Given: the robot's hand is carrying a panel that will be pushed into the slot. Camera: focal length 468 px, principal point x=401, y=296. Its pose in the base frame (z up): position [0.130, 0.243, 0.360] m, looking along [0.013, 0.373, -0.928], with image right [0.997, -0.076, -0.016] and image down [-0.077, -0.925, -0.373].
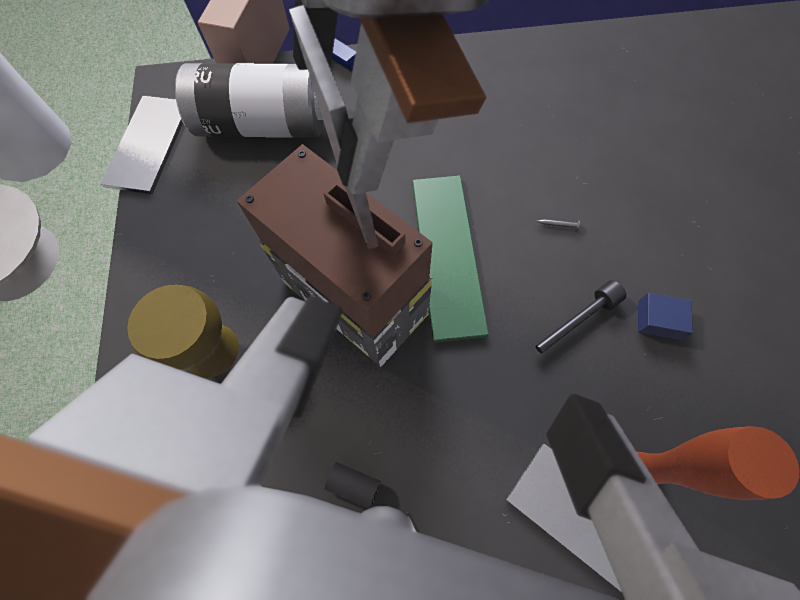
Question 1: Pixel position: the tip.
x=359, y=211
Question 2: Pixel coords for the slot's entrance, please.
x=363, y=213
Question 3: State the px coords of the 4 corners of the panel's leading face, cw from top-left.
x=341, y=178, x=350, y=175, x=378, y=246, x=368, y=249
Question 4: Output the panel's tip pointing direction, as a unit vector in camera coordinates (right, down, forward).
[0.05, 0.32, 0.94]
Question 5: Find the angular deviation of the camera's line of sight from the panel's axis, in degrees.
30 degrees
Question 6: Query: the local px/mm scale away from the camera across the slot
1.6
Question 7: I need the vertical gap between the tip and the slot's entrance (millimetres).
4 mm
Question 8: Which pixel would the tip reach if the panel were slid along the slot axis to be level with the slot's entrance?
x=360, y=216
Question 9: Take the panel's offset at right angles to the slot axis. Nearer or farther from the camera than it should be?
nearer
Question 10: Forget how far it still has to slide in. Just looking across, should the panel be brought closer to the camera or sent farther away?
farther away
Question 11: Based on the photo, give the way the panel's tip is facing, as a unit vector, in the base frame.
[0.04, 0.05, -1.00]
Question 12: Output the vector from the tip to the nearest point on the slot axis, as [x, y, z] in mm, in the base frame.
[1.8, 1.6, 0.0]
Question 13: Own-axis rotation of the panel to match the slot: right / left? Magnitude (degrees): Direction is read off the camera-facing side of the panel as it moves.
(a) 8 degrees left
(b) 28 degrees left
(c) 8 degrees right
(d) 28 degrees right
d
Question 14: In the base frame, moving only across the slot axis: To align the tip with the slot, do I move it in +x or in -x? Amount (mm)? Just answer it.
+x, 2 mm
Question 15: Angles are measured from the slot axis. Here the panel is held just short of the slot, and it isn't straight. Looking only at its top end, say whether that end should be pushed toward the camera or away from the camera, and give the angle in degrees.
Away from the camera, 3°
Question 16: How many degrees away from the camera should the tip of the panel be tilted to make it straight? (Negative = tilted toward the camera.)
-3°
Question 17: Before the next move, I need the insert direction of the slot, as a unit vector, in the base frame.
[0.00, 0.00, -1.00]
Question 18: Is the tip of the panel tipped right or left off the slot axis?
right
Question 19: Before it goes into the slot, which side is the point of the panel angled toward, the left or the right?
It's angled toward the right.
